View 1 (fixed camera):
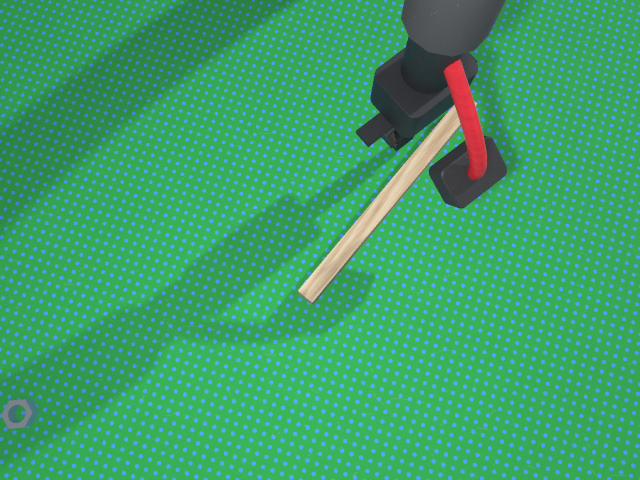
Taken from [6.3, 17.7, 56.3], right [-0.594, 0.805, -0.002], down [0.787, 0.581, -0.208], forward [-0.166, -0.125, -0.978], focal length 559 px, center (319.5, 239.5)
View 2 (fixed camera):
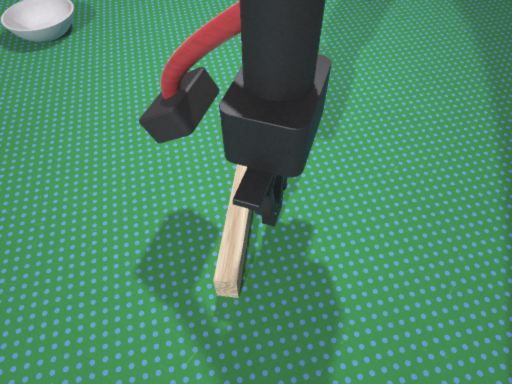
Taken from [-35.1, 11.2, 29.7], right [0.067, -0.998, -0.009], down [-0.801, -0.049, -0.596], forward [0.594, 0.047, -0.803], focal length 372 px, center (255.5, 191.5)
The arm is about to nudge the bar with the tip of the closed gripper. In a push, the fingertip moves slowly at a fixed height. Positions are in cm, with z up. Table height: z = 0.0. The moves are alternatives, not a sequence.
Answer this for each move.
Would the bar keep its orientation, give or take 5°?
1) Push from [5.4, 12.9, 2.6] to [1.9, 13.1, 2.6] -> Yes
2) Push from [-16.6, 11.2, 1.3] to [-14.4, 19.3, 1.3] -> No
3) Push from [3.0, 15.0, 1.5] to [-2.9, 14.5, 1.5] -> Yes
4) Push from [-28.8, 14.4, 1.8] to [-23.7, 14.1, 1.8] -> Yes
